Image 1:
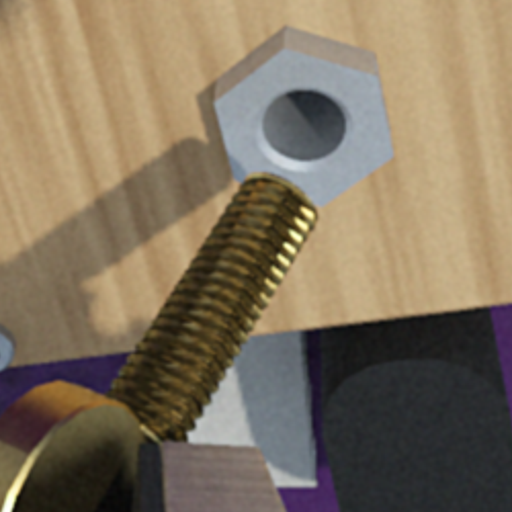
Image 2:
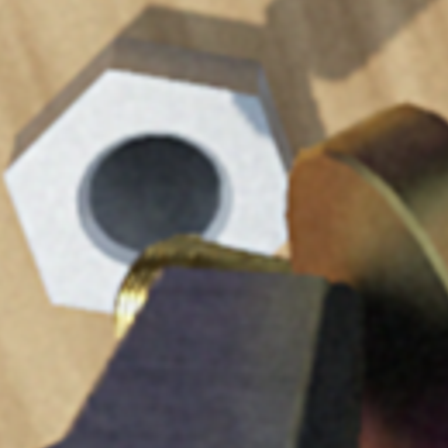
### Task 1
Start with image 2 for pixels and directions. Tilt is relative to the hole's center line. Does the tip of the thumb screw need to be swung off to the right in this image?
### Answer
Yes.
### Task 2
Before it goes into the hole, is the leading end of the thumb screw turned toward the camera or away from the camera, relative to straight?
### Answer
away
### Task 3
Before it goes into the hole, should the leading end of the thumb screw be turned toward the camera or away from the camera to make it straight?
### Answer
toward
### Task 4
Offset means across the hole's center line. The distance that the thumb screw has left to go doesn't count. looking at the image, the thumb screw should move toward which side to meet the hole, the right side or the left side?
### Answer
the left side
